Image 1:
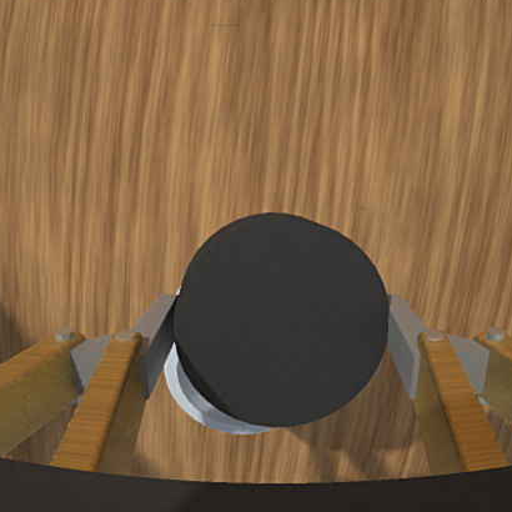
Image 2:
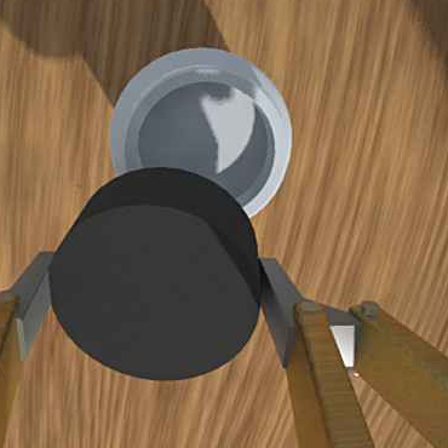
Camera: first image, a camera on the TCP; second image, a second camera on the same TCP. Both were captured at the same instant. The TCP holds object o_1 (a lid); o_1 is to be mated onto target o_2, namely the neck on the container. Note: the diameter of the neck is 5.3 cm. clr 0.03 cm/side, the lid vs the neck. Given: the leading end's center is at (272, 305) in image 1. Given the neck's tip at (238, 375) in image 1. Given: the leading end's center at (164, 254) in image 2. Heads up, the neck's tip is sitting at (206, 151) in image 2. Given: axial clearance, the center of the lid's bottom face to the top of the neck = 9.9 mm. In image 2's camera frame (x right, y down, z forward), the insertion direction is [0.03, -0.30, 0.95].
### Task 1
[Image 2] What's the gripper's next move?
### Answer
Swing the lid's rear end 8.9 deg right and 6.3 deg toward the camera, pivoting on its leading end. Move the lid 17 mm right and 28 mm toward the camera. Then push it straight on.
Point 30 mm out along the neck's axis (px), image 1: (231, 423)
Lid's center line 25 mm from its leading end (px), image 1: (284, 327)
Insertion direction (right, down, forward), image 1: [0.00, -0.19, 0.98]
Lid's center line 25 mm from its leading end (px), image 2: (151, 301)
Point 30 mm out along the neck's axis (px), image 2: (216, 174)
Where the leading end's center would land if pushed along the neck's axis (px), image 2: (164, 242)
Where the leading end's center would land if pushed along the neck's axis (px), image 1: (273, 294)
